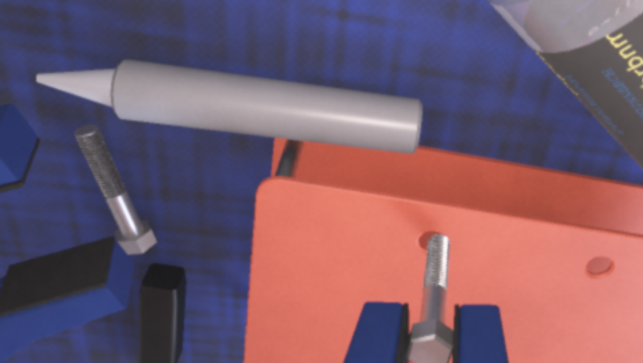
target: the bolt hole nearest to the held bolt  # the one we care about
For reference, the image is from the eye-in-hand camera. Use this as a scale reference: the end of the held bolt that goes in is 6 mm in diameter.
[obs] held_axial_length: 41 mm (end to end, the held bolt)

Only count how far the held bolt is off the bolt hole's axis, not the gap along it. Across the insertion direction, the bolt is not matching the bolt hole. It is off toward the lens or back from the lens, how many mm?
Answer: Toward the lens, 2.2 mm.
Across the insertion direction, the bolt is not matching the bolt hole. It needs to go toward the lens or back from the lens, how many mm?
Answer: Back from the lens, 2.2 mm.
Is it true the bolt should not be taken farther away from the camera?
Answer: No
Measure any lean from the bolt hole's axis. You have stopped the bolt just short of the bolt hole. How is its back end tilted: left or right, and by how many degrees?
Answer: Left, 3°
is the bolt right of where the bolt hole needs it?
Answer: yes
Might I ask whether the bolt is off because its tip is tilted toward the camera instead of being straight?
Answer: No
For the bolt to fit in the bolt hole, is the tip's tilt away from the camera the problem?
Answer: Yes
